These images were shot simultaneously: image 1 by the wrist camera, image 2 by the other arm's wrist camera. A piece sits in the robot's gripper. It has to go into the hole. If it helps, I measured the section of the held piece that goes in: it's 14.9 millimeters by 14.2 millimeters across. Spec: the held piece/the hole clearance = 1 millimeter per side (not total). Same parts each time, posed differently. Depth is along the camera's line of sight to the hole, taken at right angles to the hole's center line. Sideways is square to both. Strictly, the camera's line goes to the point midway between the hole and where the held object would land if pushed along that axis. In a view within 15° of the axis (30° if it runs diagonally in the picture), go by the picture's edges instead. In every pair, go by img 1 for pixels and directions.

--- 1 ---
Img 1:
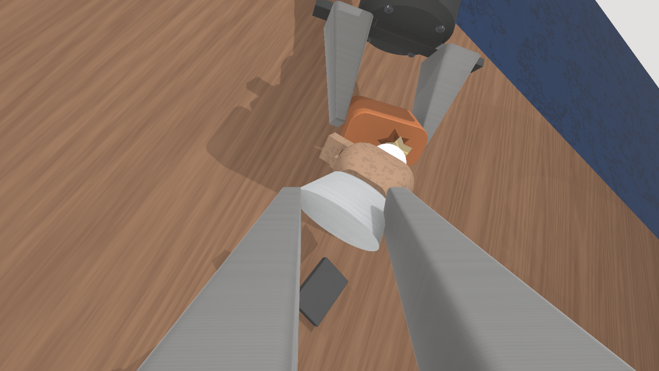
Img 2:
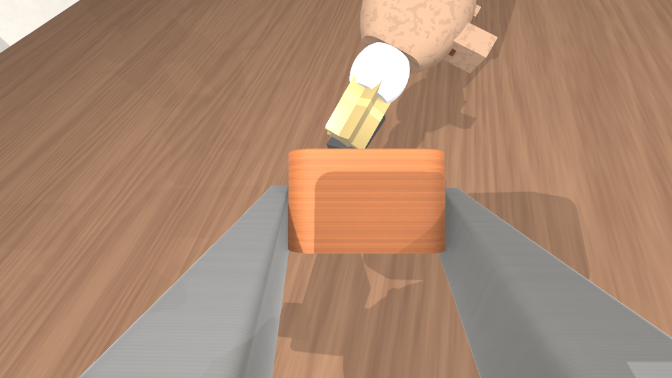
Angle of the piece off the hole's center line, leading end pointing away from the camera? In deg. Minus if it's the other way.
+24
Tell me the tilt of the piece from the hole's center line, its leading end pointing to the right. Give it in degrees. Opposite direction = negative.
+18
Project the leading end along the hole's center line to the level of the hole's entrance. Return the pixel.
(396, 145)
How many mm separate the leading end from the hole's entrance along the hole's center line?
4.9 mm

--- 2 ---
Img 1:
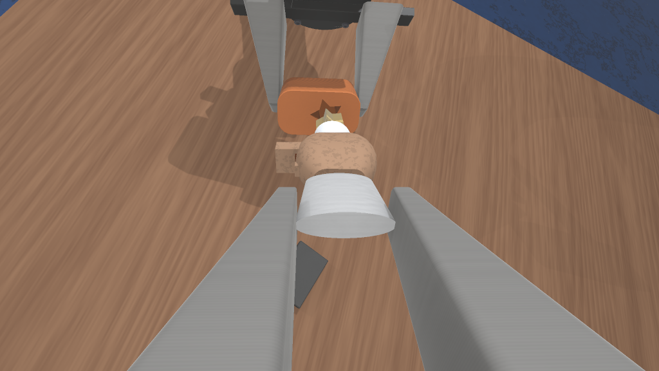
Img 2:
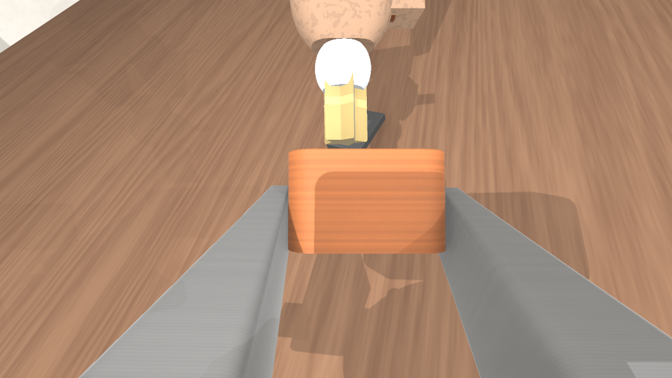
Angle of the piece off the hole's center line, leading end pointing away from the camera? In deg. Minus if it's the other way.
0
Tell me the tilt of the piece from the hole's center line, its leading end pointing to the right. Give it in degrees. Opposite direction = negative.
-1
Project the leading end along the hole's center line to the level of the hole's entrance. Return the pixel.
(329, 117)
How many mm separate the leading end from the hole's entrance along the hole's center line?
4.6 mm

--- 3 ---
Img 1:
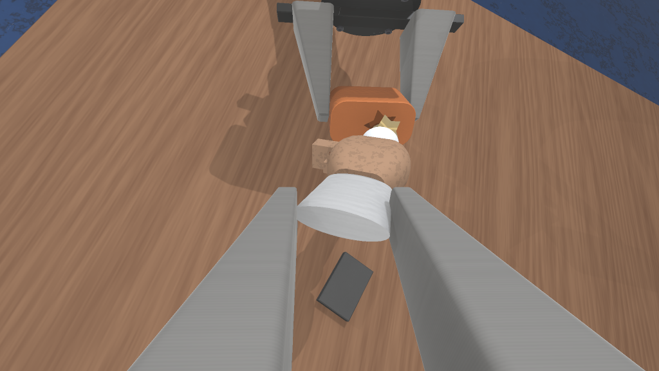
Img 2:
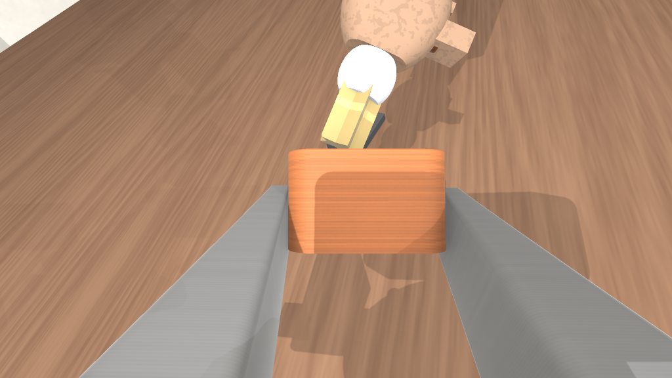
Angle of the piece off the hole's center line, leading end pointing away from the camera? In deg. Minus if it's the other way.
+14
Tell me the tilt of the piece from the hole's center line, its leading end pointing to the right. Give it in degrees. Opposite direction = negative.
+18
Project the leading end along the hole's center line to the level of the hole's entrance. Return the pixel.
(386, 125)
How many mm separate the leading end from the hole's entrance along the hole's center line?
3.0 mm

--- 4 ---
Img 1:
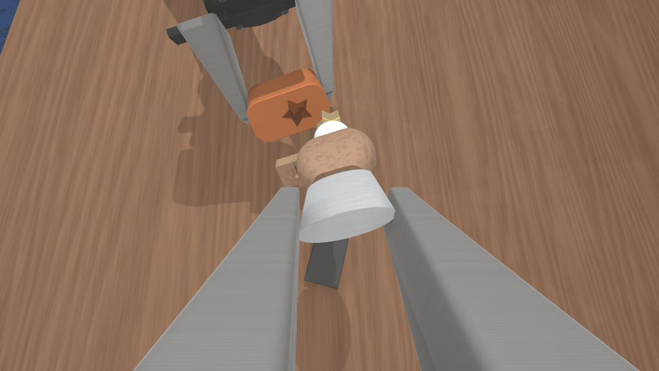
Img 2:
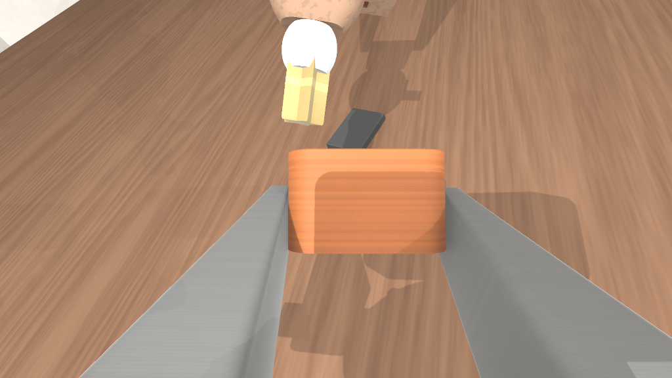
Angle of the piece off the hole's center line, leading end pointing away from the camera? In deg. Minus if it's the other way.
+7
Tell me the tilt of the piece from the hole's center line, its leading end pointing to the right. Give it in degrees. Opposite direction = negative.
+7
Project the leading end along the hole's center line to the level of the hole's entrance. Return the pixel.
(325, 111)
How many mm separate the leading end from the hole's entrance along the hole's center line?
12.0 mm

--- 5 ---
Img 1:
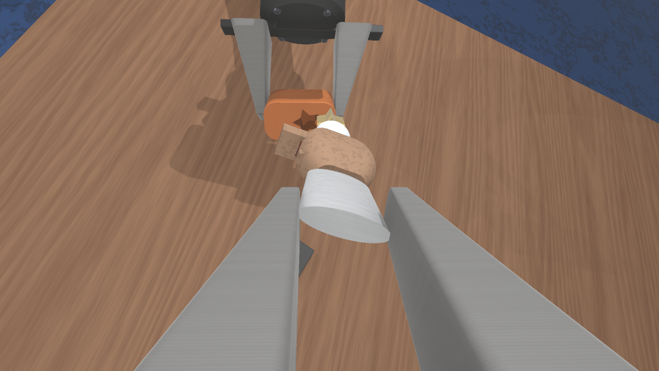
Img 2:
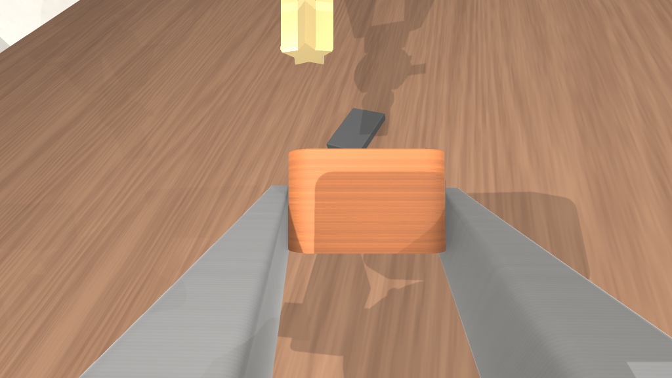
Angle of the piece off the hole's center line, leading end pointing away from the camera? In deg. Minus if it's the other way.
0
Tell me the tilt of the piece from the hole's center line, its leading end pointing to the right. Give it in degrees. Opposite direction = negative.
0
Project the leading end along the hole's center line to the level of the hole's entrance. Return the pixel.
(327, 104)
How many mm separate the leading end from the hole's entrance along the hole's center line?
27.4 mm
